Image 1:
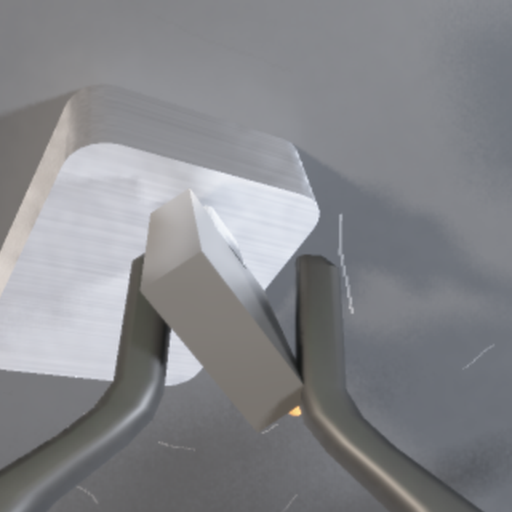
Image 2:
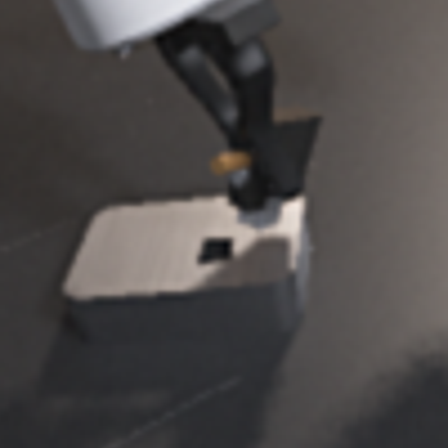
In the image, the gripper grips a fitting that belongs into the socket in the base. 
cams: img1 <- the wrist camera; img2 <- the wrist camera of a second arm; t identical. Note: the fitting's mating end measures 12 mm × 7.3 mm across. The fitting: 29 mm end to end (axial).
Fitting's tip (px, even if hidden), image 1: (205, 235)
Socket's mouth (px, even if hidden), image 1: (190, 262)
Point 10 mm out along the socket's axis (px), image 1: (197, 309)
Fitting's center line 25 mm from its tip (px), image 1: (226, 326)
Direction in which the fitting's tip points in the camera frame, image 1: [-0.18, -0.29, 0.94]
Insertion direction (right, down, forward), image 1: [-0.19, -0.62, 0.76]
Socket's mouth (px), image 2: (216, 250)
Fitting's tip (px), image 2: (259, 222)
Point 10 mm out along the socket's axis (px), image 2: (208, 216)
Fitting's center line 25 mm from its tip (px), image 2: (277, 130)
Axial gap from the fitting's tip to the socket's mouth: 5 mm
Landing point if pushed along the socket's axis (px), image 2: (262, 238)
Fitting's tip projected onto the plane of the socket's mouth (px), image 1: (201, 214)
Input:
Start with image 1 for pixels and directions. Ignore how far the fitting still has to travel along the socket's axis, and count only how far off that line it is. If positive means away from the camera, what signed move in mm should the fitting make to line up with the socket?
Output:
+12 mm
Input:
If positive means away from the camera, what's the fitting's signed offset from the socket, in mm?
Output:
-12 mm
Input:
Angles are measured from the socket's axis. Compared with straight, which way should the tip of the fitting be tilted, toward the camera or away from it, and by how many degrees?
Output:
Toward the camera, 22°
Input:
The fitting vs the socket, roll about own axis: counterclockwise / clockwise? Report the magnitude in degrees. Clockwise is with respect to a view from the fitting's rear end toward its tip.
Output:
Clockwise, 33°
